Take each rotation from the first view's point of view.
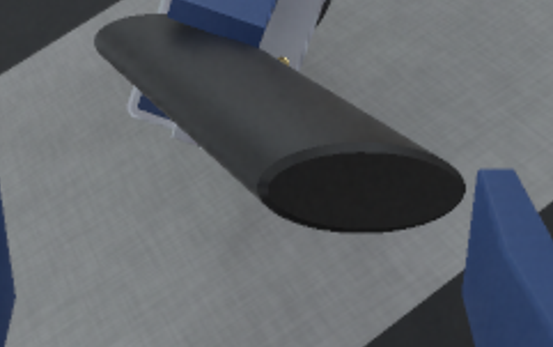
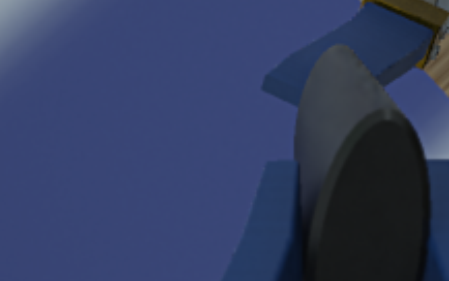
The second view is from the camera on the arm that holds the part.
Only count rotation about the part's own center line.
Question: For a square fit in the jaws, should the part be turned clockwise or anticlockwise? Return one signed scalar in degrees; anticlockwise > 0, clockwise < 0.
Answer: -8.7
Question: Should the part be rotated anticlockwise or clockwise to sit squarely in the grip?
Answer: Clockwise
